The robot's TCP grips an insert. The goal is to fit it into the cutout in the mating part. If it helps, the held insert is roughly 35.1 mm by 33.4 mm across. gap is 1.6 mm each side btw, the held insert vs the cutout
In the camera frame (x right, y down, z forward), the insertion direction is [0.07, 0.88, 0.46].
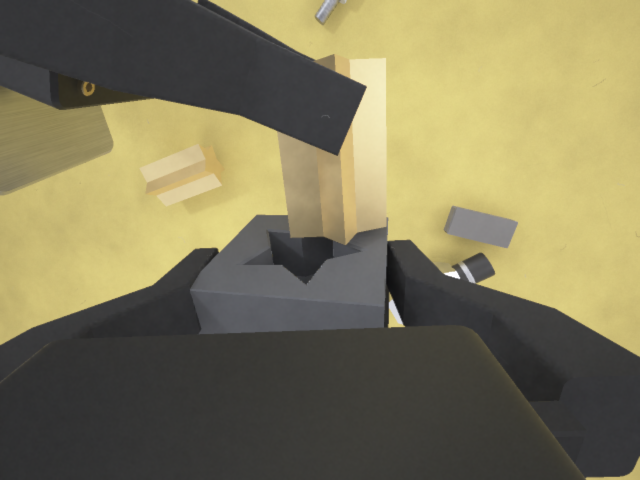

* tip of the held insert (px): (336, 227)
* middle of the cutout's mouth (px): (302, 247)
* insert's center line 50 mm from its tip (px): (326, 78)
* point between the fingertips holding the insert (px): (352, 112)
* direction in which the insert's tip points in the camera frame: [0.08, 0.93, 0.37]
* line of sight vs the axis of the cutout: 62 degrees
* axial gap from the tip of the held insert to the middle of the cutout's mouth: 1.8 mm
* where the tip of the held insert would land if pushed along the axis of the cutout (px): (336, 231)
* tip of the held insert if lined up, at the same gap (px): (301, 242)
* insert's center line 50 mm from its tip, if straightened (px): (329, 77)
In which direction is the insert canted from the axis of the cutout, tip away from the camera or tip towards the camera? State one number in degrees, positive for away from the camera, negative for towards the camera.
-6
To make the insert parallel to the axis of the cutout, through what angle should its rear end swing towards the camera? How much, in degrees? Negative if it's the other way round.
6
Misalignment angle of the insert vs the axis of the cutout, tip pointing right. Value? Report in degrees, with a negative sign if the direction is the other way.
1
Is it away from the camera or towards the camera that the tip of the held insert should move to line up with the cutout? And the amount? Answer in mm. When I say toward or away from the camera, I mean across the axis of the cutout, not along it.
towards, 10.3 mm
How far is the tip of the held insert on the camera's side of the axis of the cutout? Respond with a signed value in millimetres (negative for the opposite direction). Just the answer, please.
-10.3
